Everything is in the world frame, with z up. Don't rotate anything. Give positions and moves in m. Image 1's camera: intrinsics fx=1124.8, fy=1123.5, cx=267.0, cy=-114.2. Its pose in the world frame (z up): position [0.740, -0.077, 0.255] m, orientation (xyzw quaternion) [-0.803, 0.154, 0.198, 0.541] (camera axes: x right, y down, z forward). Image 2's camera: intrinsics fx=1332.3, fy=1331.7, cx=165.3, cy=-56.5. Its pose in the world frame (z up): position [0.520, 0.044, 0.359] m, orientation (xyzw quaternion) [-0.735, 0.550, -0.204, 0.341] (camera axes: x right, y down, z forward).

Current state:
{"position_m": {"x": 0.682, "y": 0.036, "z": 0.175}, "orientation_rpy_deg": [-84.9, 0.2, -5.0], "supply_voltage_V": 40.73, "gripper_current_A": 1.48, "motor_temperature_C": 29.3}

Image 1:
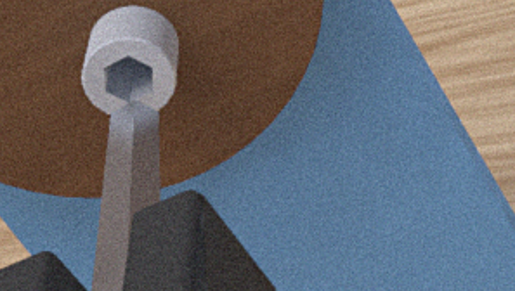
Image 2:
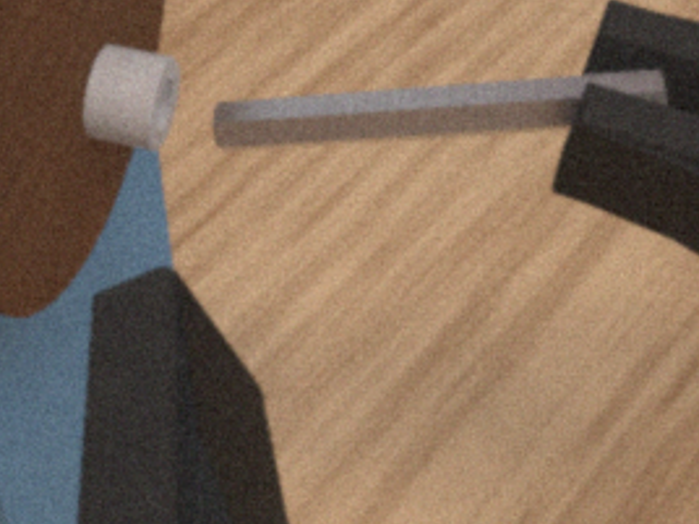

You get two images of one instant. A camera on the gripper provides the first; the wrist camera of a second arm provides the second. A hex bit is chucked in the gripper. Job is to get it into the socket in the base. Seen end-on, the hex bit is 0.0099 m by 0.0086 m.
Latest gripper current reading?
1.48 A
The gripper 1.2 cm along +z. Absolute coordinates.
{"x": 0.682, "y": 0.036, "z": 0.187}
